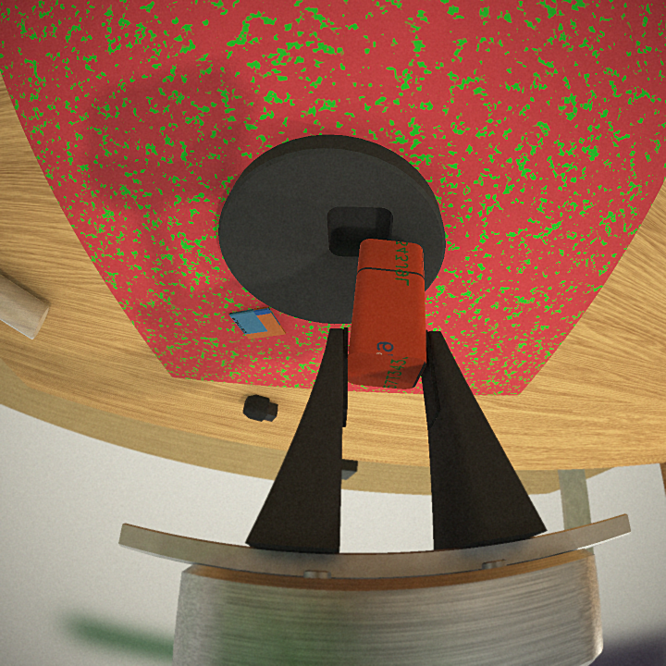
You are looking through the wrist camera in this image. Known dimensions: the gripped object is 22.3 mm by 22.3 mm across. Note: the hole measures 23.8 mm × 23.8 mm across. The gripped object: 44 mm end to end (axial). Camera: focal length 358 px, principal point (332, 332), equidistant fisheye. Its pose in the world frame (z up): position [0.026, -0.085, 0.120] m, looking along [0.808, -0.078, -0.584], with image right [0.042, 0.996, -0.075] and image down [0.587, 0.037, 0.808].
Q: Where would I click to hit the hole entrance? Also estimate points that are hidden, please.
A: (359, 233)
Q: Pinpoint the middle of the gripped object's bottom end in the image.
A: (389, 262)
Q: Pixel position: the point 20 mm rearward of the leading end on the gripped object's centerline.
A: (387, 306)
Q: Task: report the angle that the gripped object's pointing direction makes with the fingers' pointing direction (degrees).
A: 10
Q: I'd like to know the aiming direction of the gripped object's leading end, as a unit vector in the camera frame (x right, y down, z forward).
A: [0.12, -0.85, 0.52]
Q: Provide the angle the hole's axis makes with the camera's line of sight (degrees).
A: 38
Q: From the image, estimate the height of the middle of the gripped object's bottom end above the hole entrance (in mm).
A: 9.0
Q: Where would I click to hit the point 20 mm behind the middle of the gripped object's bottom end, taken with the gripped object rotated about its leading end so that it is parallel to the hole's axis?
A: (390, 304)
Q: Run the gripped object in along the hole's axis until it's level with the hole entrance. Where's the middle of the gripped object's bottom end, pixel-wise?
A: (388, 246)
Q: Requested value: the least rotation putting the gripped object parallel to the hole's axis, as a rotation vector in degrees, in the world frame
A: [-3, -4, 0]
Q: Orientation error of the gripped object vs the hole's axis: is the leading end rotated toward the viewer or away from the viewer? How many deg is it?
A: 4° toward
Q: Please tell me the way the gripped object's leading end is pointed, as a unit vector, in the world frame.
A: [-0.08, 0.05, -1.00]
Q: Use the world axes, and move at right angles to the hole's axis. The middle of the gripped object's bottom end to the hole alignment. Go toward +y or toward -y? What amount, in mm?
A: 11.0 mm -y
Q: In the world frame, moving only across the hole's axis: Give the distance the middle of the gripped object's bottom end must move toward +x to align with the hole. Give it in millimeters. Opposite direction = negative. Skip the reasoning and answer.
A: -6.1
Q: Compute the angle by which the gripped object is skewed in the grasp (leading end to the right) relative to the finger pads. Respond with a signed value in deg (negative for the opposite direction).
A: 5
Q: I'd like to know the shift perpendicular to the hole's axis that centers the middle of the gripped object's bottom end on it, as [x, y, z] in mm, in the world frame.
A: [-6.1, -11.0, 0.0]
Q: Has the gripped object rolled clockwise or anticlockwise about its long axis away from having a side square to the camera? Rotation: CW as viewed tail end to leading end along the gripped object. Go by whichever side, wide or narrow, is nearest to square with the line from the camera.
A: clockwise
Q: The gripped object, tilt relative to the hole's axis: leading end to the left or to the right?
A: right
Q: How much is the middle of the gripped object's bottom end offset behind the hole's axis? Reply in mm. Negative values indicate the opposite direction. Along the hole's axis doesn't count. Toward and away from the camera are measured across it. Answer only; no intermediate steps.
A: 6.6
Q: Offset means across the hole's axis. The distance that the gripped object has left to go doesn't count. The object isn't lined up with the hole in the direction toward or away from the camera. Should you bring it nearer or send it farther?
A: Nearer
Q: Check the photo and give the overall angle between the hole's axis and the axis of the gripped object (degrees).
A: 5
